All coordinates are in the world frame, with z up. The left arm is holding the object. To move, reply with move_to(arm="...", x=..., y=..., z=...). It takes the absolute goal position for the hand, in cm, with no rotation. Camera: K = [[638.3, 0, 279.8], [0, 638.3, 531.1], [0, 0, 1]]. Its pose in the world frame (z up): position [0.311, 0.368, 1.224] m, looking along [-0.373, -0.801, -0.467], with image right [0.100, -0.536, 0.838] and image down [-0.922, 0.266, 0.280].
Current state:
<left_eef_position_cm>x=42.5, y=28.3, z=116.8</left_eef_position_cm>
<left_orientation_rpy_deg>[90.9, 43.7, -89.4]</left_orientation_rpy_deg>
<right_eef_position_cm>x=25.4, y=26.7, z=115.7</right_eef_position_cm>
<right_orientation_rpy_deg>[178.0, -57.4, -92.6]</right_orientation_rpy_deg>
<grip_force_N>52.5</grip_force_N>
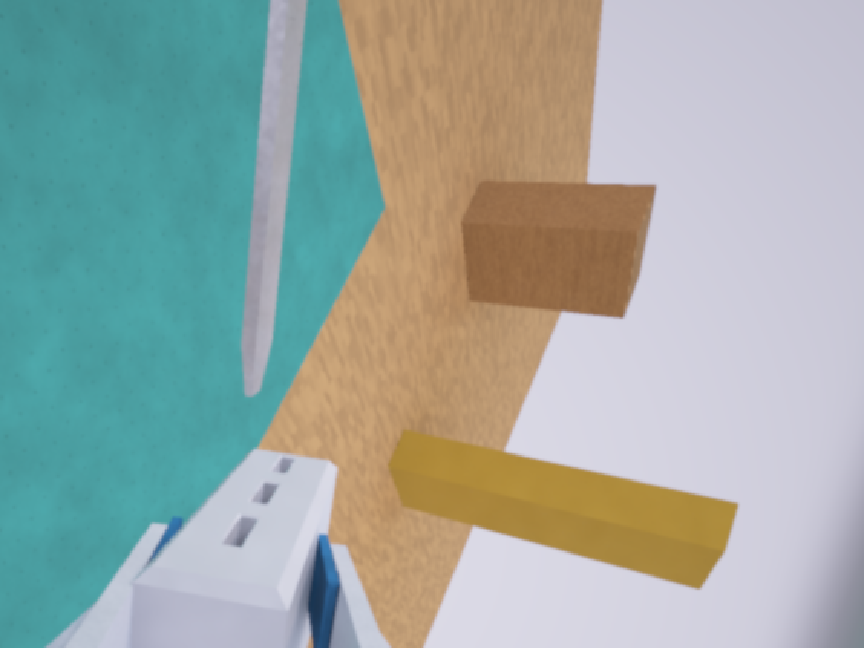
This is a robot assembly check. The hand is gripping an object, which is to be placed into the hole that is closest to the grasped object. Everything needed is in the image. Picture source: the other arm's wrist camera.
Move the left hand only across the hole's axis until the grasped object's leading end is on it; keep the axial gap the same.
move_to(arm="left", x=42.5, y=28.3, z=116.8)
